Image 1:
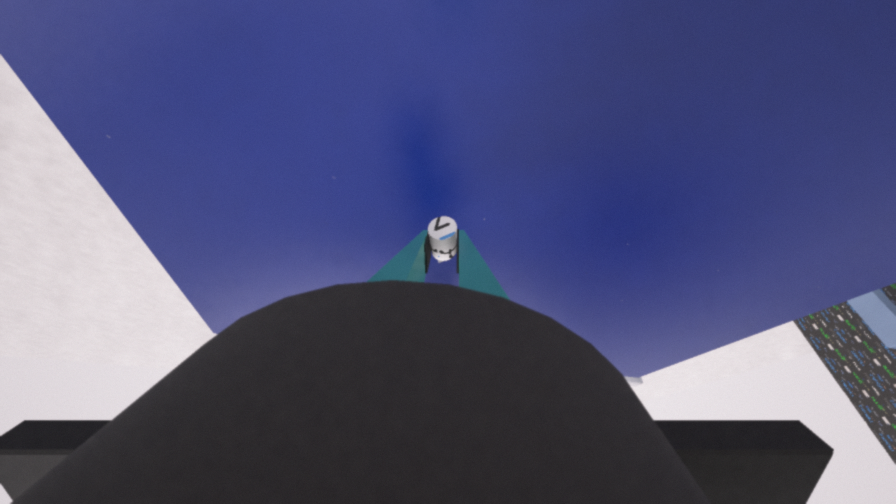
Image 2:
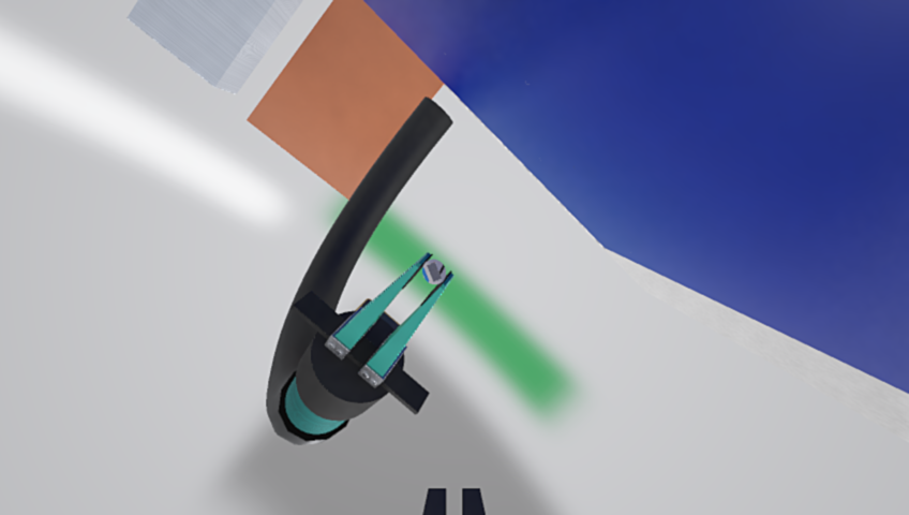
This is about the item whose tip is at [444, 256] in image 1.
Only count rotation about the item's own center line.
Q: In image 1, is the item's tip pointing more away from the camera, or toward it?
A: Away

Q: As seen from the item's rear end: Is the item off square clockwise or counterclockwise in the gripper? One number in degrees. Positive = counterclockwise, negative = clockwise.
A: 26

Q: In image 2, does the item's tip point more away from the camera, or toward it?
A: Toward
